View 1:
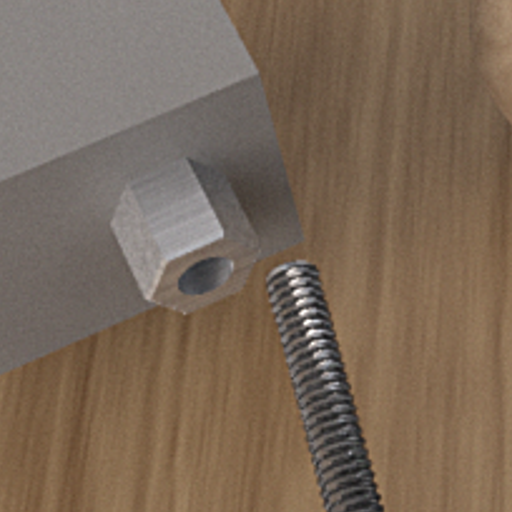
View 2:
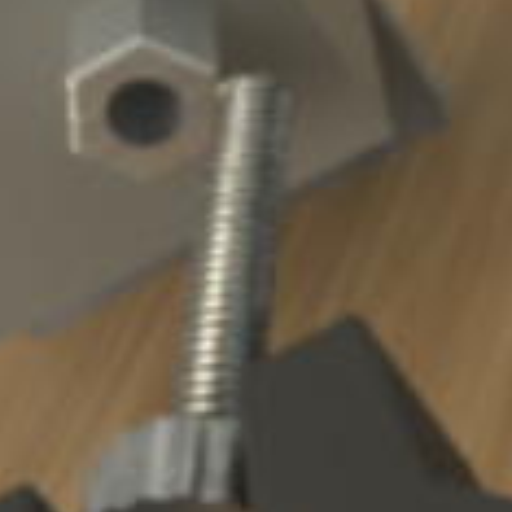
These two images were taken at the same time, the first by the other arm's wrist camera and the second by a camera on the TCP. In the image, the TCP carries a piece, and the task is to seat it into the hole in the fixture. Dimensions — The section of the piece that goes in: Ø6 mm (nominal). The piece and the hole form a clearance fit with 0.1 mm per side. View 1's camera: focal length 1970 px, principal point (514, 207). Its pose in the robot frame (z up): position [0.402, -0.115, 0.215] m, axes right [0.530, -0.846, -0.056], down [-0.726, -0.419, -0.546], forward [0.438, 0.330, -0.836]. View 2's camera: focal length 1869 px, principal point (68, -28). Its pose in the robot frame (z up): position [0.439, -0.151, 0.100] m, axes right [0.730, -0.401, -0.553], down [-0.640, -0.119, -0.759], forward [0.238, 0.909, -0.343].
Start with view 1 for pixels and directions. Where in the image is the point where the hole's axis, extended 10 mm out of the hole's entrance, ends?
(241, 348)
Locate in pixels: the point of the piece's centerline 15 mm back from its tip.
(323, 396)
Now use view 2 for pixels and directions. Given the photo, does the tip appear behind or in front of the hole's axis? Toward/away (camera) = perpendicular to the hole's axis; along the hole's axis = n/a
In front
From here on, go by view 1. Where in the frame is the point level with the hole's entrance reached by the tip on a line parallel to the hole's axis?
(281, 255)
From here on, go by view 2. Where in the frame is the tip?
(253, 102)
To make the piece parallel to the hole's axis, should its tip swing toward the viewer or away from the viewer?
Away
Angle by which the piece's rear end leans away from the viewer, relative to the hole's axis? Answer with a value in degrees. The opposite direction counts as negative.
8
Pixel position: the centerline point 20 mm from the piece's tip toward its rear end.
(231, 284)
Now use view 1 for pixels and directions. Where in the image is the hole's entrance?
(205, 276)
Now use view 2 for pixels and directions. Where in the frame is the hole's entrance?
(144, 113)
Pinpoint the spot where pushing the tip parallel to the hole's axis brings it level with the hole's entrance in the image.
(251, 84)
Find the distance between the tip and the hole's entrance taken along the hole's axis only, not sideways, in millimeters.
2.7 mm
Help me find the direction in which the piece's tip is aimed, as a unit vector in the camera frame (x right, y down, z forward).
[0.16, -0.56, 0.81]
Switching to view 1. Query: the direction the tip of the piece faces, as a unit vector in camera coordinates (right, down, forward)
[-0.28, -0.83, 0.49]
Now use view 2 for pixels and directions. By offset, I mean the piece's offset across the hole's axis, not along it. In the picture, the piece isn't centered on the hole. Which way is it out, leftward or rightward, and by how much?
Rightward, 8.4 mm
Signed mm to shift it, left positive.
8.4 mm
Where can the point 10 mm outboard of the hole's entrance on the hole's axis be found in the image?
(144, 181)
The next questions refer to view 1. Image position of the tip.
(291, 274)
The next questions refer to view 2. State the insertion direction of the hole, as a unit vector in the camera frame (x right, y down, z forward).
[0.04, -0.43, 0.90]
